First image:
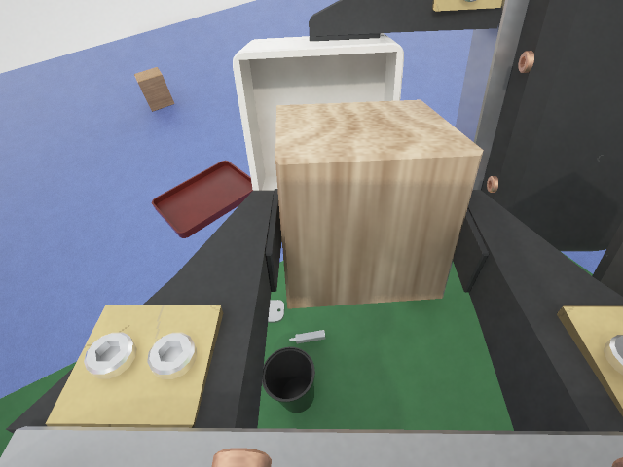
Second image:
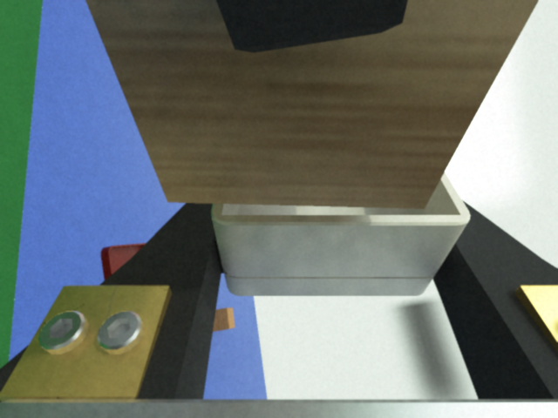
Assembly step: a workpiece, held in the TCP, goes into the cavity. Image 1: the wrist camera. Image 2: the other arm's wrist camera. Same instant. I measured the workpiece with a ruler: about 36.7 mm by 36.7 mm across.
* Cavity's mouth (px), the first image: [320, 133]
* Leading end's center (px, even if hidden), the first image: [346, 168]
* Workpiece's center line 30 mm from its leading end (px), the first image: [367, 227]
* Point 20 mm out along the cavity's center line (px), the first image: [320, 161]
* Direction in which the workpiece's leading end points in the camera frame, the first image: [-0.07, -0.57, 0.82]
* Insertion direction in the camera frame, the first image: [0.01, -0.58, 0.82]
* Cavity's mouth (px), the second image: [328, 147]
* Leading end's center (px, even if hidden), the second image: [294, 131]
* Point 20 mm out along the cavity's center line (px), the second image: [341, 48]
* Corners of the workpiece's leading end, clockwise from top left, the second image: [214, 81], [376, 83], [416, 208], [174, 202]
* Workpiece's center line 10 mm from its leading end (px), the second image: [297, 79]
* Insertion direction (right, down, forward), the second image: [0.00, 0.71, 0.71]
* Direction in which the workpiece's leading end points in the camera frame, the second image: [0.00, 0.64, 0.77]
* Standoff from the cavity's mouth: 8.0 mm
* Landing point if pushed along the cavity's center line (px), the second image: [293, 167]
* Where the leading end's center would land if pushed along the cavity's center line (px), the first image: [344, 157]
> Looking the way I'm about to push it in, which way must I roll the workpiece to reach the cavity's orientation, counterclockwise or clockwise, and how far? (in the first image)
Counterclockwise, 2°.
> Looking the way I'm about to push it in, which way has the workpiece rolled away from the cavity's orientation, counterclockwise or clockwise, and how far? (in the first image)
Clockwise, 2°.
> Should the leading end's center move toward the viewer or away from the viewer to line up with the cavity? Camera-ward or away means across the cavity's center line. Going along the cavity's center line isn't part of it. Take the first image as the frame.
Toward
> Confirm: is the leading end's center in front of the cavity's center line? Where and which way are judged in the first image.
No
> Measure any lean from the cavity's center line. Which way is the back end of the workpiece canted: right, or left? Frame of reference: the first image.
It's canted right.
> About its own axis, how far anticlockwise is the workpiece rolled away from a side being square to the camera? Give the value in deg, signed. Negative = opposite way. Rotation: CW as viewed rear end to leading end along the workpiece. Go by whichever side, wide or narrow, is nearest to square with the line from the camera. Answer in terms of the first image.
-21
